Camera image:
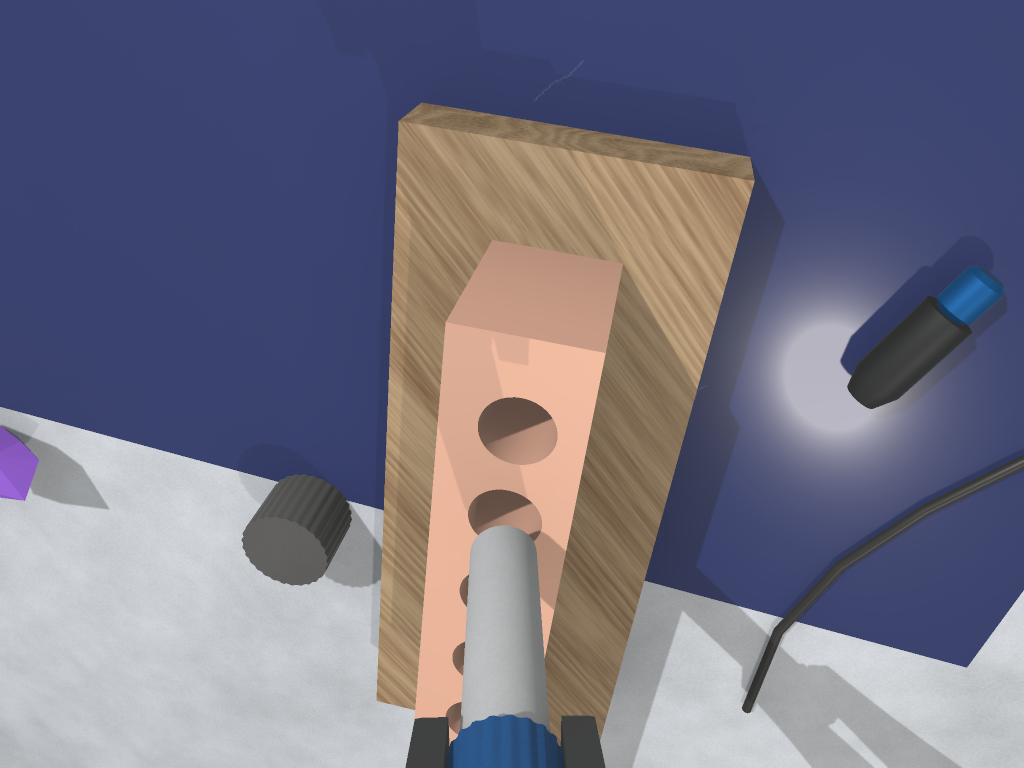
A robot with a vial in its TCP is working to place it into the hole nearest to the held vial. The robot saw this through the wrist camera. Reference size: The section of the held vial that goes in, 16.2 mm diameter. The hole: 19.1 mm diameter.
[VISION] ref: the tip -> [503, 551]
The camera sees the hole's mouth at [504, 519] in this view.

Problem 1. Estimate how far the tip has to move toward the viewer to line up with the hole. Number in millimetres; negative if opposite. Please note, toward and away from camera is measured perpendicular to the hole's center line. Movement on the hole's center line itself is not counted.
+1.8
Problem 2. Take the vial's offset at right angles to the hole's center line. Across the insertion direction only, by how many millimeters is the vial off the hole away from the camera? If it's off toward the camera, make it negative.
+1.8 mm
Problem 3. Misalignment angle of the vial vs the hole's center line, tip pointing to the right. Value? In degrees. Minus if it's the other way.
-9
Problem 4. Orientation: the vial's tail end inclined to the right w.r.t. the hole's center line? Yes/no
Yes
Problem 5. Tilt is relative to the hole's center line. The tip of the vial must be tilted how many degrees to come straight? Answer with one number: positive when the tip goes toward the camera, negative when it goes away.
+11°
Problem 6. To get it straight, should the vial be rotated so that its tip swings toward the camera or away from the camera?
Toward the camera
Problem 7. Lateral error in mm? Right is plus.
1.9 mm
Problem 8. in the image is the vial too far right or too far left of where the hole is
too far right
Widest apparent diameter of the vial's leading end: 60 px
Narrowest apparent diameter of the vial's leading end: 50 px
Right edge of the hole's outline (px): [541, 530]
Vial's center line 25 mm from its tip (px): [503, 617]
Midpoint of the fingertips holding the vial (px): [505, 731]
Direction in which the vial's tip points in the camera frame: [-0.01, -0.38, 0.93]
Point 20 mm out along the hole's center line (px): [488, 575]
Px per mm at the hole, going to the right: 4.0
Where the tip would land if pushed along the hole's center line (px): [510, 526]
